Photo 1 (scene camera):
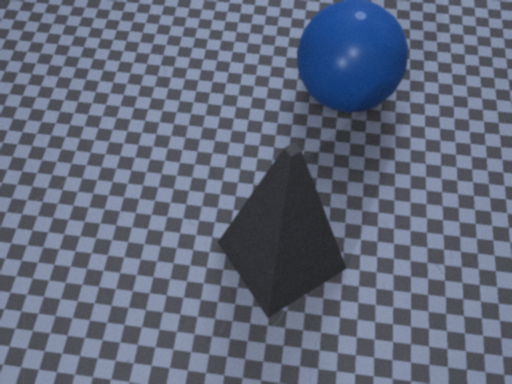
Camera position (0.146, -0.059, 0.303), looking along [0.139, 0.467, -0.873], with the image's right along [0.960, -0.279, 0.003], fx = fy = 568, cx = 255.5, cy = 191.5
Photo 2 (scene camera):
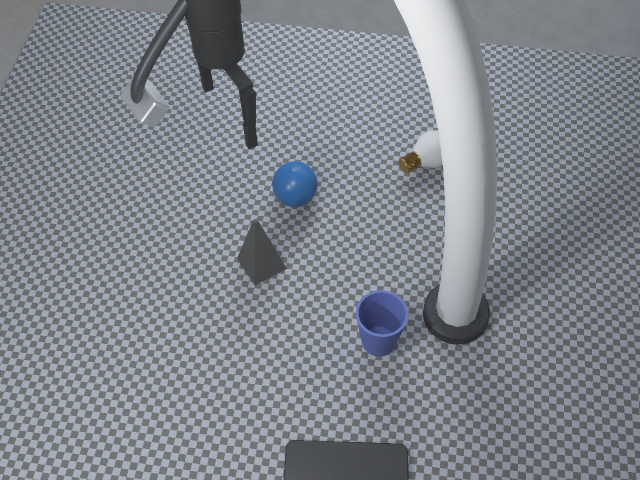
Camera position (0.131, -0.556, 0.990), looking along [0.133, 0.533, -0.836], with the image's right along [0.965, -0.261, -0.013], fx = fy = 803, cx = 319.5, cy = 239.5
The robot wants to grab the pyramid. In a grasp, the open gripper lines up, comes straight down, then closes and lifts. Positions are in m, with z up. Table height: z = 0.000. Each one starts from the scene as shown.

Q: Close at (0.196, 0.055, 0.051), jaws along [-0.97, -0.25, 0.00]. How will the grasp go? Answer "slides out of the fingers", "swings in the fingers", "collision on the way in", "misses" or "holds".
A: holds

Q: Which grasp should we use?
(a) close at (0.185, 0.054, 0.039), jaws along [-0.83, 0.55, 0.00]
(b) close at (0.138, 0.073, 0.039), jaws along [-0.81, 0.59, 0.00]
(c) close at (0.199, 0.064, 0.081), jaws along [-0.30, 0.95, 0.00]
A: (c)

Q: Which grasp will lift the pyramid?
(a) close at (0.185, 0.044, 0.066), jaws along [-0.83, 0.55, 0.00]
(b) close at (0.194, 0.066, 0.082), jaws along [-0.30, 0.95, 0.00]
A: (b)

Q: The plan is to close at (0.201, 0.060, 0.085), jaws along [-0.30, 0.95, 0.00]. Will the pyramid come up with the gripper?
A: Yes

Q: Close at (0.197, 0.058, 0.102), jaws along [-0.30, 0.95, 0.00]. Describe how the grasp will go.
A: It's held firmly, and lifts cleanly.

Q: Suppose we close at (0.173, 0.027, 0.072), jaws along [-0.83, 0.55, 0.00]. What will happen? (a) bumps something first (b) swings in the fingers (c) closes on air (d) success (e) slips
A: c
